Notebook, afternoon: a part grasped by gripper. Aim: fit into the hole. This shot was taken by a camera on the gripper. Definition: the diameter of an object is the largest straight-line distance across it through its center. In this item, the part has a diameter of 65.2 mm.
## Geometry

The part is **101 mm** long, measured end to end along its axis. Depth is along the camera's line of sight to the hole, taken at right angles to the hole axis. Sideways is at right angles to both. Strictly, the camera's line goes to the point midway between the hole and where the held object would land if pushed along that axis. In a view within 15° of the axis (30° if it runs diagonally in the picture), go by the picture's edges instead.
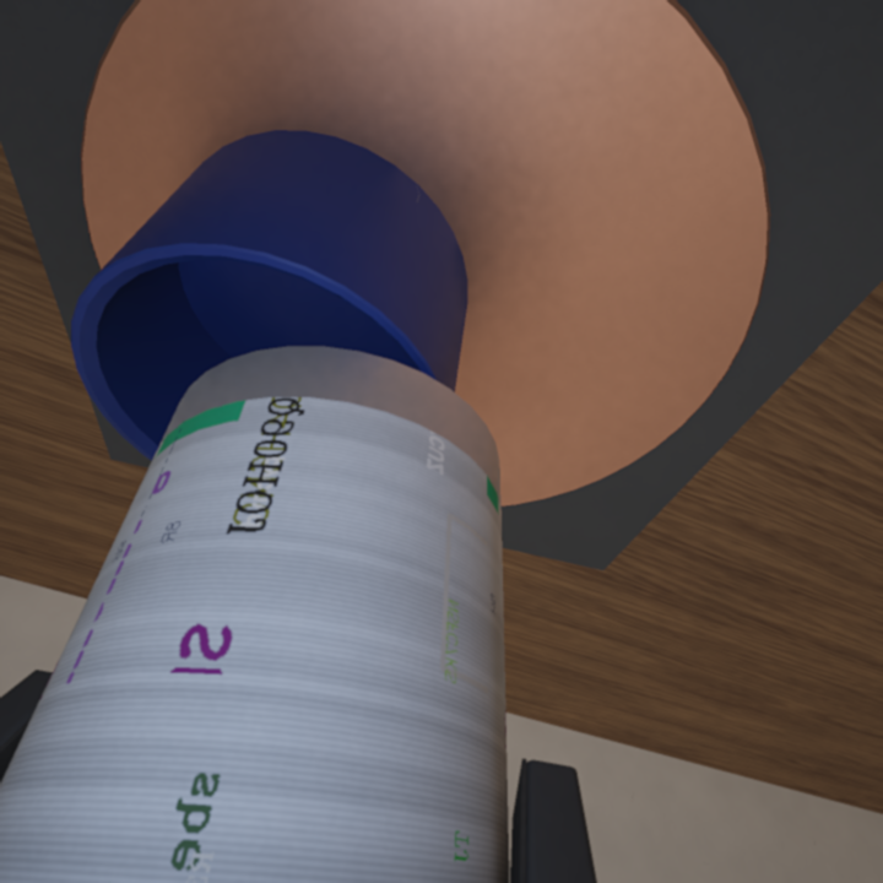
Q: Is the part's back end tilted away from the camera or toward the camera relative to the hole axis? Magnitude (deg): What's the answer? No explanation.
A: away, 1°

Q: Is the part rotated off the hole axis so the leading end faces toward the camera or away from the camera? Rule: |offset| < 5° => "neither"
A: neither

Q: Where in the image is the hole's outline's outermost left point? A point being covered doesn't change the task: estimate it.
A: [91, 353]

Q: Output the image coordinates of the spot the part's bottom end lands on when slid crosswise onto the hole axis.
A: [261, 424]

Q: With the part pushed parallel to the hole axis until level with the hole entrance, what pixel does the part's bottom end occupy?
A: [345, 450]

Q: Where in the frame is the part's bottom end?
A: [342, 459]

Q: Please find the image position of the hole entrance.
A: [265, 415]

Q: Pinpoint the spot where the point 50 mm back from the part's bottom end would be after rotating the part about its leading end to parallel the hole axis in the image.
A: [265, 714]

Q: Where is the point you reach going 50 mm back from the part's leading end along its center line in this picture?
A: [290, 719]

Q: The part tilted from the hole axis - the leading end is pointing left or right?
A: left

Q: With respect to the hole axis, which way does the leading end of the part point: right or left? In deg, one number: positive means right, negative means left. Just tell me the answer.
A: -4

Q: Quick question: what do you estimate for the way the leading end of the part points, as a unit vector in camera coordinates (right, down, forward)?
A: [0.05, -0.77, 0.63]

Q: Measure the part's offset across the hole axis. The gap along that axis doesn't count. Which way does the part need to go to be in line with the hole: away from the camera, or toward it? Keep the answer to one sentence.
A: It needs to go toward the camera.

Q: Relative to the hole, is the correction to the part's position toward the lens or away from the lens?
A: Toward the lens

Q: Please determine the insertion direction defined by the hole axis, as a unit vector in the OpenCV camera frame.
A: [0.11, -0.74, 0.66]
